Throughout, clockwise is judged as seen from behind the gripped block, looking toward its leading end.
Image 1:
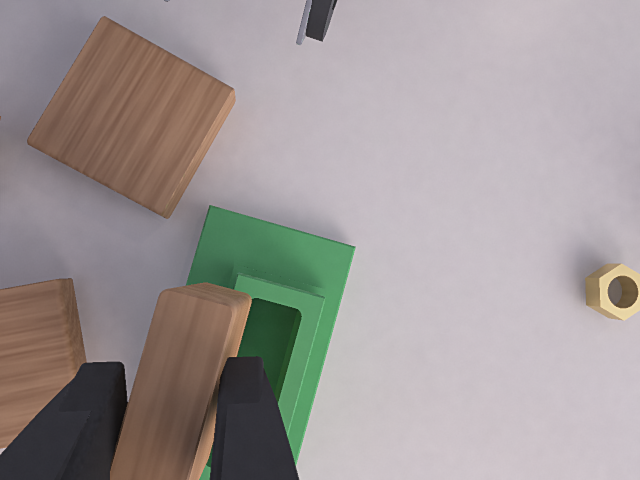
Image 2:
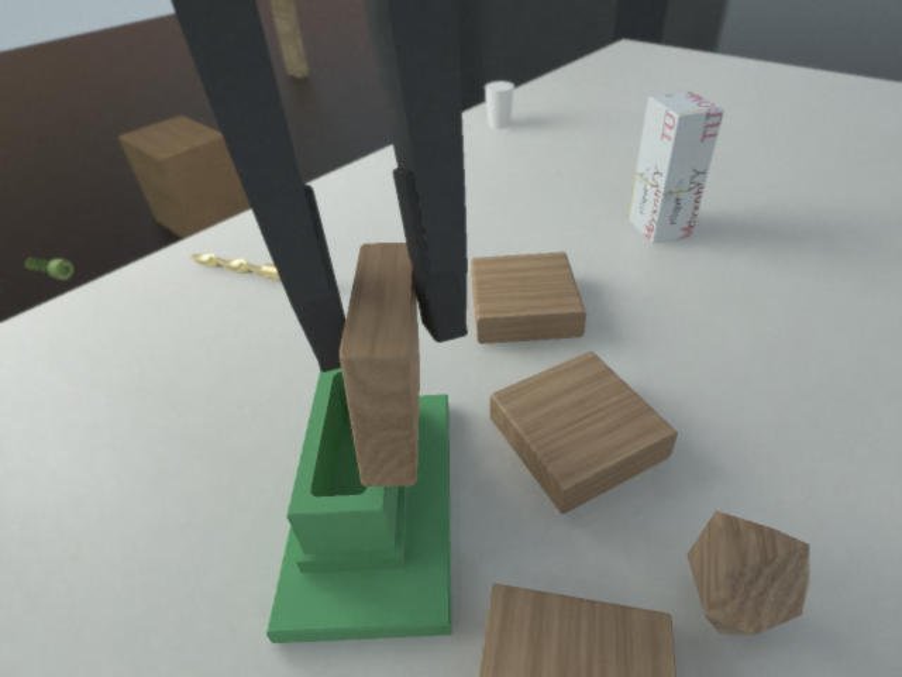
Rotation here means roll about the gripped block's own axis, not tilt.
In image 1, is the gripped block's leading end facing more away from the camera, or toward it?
away
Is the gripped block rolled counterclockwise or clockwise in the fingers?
clockwise
